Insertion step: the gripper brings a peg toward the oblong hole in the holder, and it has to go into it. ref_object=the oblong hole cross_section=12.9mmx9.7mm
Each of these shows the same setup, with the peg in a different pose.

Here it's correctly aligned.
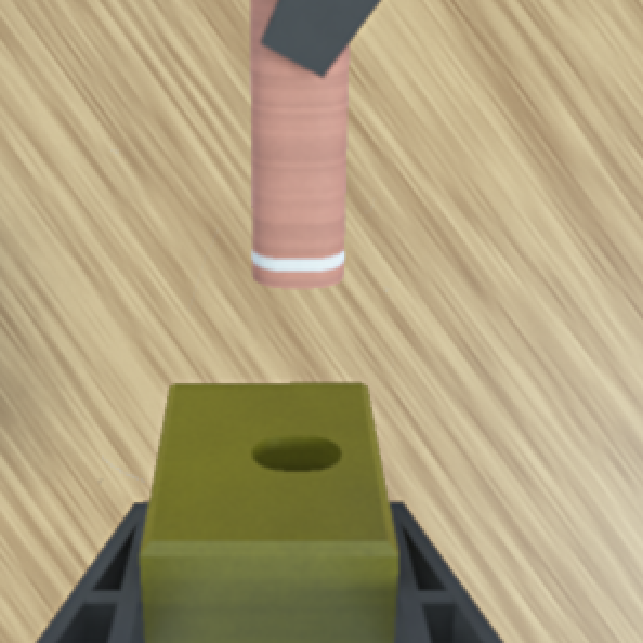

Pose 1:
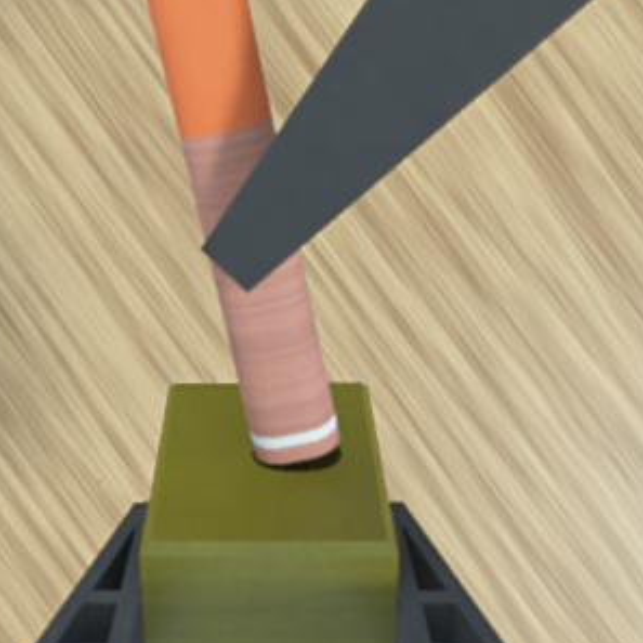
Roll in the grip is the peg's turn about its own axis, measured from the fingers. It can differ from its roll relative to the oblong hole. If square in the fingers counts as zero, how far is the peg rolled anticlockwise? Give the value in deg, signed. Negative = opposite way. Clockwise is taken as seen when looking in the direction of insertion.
19

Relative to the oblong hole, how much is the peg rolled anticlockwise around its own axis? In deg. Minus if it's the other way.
2

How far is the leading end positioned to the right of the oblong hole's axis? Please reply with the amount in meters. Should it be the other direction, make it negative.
0.0001
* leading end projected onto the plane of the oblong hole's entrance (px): (297,452)

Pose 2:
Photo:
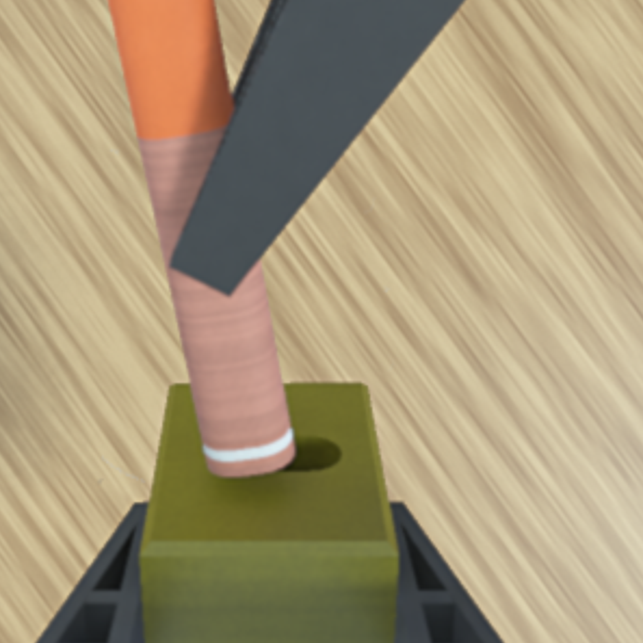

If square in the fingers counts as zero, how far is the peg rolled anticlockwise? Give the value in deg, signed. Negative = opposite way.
0

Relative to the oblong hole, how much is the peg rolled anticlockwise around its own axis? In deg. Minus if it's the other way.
0

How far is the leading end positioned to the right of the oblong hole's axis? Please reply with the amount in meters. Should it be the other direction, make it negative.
-0.0064
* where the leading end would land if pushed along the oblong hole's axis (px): (250,473)

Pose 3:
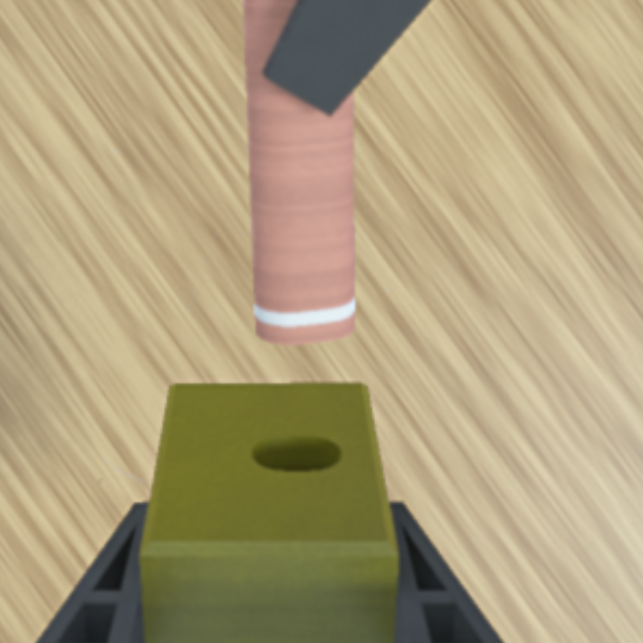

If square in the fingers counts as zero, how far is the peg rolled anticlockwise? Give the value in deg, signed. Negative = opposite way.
9

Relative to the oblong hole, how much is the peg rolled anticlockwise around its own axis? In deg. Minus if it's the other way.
14

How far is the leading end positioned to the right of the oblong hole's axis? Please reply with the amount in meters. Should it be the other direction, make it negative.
0.0010
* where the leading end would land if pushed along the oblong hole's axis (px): (303,512)

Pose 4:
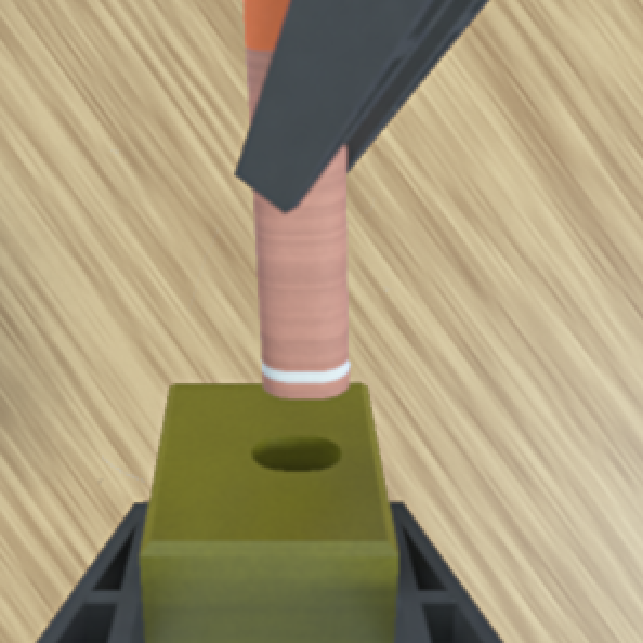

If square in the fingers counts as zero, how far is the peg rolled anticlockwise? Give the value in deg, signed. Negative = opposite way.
23

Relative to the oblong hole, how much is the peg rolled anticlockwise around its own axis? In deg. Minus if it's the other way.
-6

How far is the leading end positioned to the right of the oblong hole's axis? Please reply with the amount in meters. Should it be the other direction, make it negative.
0.0012
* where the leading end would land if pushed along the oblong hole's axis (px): (305,449)
